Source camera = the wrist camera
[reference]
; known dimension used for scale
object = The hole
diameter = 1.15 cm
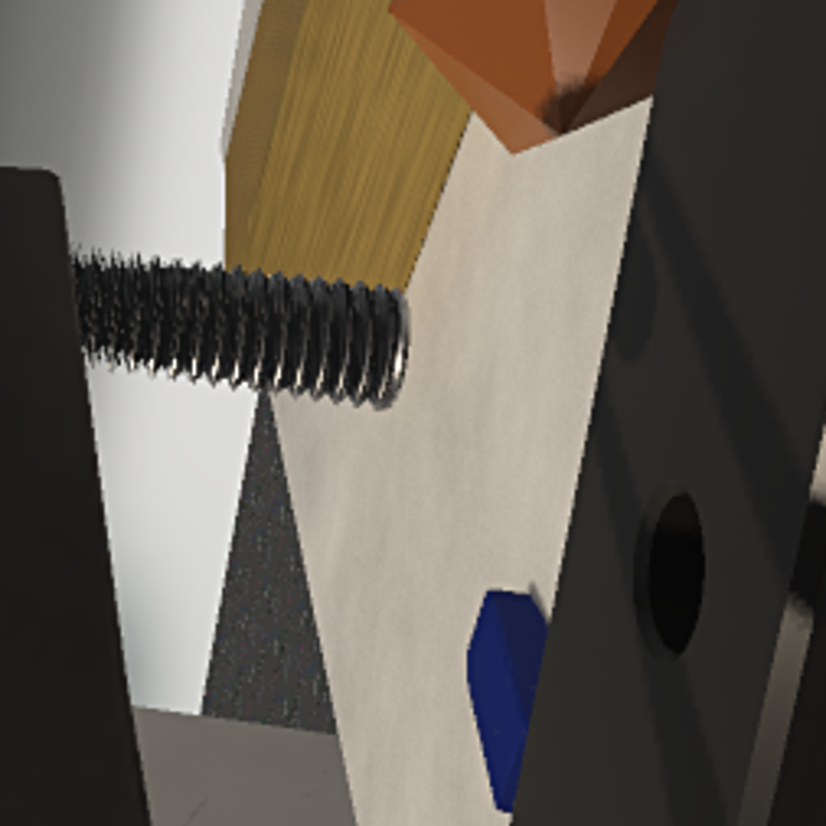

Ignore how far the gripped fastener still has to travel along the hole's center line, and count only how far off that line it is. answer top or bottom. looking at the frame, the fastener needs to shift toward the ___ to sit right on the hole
bottom
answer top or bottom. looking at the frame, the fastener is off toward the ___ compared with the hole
top
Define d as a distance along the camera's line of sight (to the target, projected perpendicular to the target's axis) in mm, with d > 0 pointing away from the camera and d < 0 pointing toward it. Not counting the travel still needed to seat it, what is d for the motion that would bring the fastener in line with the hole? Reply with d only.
-3.4
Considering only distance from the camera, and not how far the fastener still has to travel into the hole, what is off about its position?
It is too far from the camera
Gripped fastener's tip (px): (394, 349)
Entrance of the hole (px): (666, 570)
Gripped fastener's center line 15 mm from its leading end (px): (203, 322)
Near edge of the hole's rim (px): (699, 579)
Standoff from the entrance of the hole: 20.8 mm
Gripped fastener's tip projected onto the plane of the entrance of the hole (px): (662, 386)
